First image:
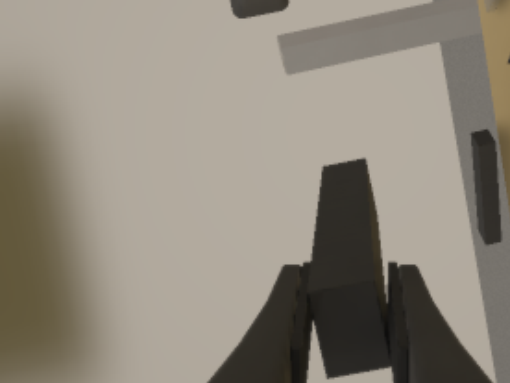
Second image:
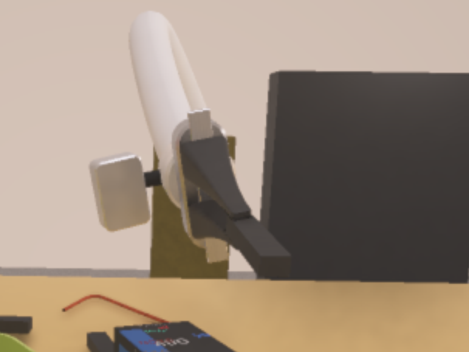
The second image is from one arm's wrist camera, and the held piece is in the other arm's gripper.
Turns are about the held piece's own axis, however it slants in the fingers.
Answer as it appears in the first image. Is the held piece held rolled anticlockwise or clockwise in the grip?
Anticlockwise

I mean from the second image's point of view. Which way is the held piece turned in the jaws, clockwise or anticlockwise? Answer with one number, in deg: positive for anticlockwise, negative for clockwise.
-11

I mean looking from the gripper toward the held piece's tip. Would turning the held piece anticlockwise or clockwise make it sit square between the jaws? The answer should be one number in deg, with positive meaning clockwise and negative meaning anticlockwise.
11

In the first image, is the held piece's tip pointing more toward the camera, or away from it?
Away
